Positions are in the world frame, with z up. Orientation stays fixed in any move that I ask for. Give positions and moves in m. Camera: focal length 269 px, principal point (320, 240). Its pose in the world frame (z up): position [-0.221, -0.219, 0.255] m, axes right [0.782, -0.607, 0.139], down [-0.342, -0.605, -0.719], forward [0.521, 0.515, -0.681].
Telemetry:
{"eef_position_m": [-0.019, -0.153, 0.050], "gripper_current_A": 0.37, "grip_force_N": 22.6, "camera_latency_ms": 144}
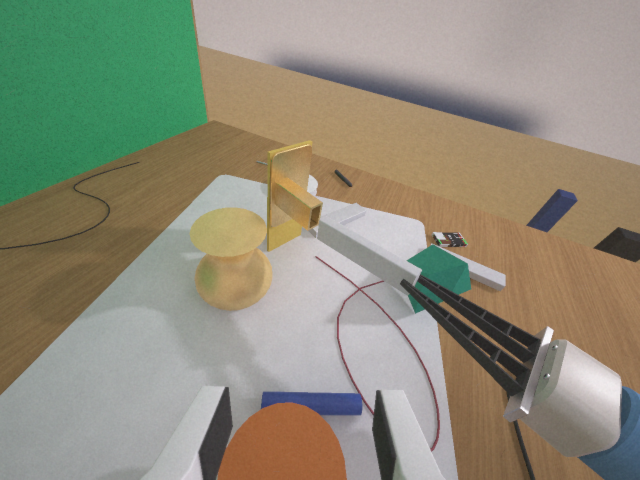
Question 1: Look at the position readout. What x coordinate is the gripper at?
-0.019
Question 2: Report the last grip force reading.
22.6 N
